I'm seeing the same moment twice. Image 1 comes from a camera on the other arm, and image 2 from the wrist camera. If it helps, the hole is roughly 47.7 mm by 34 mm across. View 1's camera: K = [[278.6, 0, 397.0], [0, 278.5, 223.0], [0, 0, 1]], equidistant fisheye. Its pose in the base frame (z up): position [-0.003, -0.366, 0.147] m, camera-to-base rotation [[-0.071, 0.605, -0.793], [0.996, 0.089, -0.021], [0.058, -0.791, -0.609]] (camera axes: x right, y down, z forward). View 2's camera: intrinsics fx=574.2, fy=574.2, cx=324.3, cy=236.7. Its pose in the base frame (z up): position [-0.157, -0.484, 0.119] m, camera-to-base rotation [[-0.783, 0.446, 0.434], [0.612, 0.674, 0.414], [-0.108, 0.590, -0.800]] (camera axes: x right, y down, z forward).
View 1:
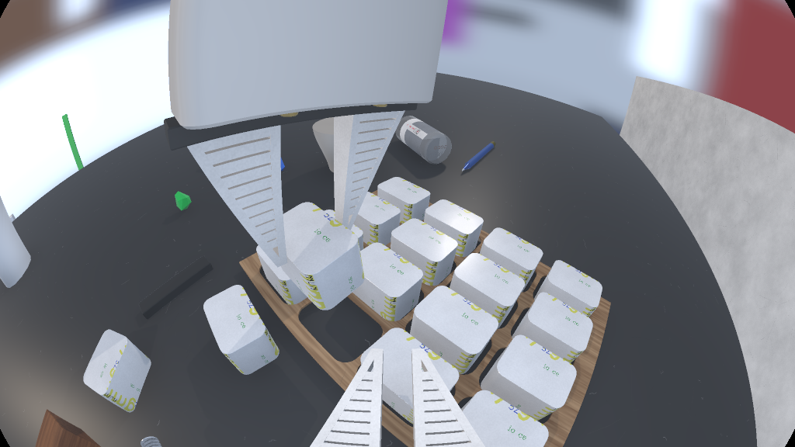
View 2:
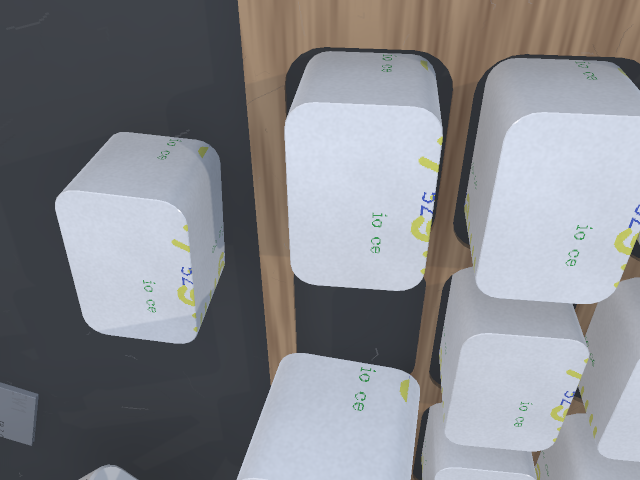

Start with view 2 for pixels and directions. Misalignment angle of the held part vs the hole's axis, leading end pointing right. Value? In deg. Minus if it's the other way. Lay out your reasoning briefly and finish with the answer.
Leading end at (346, 426)
10 mm back along its center line: (337, 469)
If it were straight, that would be at (342, 470)
The difference has a component of 5.6 px left
At about 5.11 px/mm, that's 5.6 / 5.11 = 1.1 mm
Its tail end leans asin(1.1 / 10) = 6° that way, so its leading end points right
=> +6
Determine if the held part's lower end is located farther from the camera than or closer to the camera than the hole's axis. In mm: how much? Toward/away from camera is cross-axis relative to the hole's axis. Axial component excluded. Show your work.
View 2: leading end at (346, 426), hole at (356, 327)
View 1: leading end at (320, 271), hole at (338, 322)
Let g be the gap along the axis, d the offset away from view 2's camera, and s the offset to the right in view 2
s ≈ -0.3 mm
In view 2 it looks 20.8 mm out along the axis: 0.71 g + 0.7 d = 20.8
In view 1 it looks 26.3 mm out along the axis: 0.54 g - 0.74 d + 0.41 s = 26.3
Solving: g = 37.5 mm, d = -8.3 mm
=> 8.3 mm closer
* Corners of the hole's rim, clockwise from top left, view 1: (292, 313), (335, 284), (389, 330), (344, 368)
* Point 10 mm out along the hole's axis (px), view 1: (337, 313)
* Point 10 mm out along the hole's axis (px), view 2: (354, 354)
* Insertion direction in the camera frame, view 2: [0.11, -0.59, 0.80]
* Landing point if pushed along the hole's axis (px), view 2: (357, 304)
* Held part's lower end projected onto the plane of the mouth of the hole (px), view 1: (329, 314)
